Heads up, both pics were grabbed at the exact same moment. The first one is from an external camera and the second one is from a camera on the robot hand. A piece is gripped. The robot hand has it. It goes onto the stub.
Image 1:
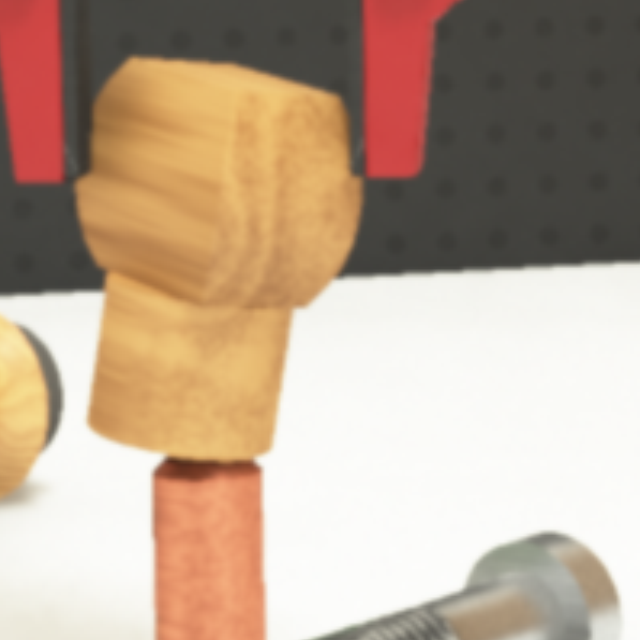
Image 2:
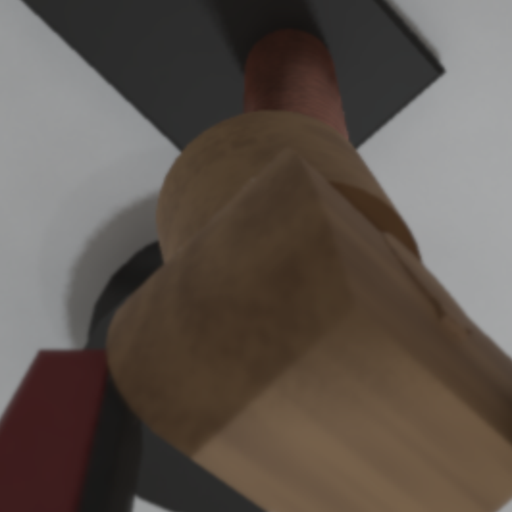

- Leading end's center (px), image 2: (267, 213)
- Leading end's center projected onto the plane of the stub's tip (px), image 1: (179, 453)
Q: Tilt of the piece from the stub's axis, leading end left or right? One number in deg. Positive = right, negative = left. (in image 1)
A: -10
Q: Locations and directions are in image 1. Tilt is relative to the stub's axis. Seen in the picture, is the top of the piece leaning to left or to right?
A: right
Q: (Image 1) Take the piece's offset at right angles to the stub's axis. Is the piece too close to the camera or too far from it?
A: Too far
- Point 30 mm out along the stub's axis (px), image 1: (200, 200)
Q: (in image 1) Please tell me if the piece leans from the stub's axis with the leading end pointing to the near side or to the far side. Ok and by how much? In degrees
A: Far side, 2°
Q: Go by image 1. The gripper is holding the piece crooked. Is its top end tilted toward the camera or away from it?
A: toward
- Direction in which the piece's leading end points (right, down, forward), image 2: [-0.26, -0.46, 0.85]
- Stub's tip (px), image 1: (206, 457)
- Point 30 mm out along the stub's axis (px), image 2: (312, 378)
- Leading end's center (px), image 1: (179, 436)
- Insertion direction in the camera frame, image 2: [-0.09, -0.46, 0.88]
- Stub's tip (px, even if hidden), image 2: (301, 225)
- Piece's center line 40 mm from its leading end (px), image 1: (229, 100)
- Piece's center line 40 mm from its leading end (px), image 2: (366, 442)
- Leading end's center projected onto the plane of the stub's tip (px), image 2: (266, 205)
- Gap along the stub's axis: 2 mm
